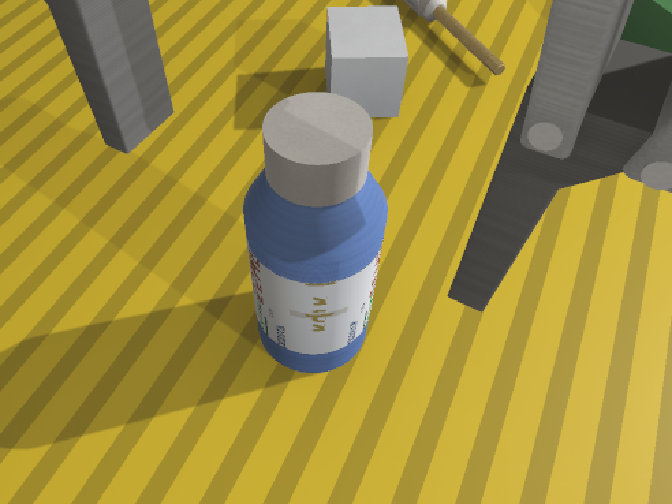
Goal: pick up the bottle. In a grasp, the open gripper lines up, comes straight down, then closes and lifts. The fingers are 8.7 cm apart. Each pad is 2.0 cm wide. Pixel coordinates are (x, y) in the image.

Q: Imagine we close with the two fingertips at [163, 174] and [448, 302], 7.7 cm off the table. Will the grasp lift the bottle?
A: No.
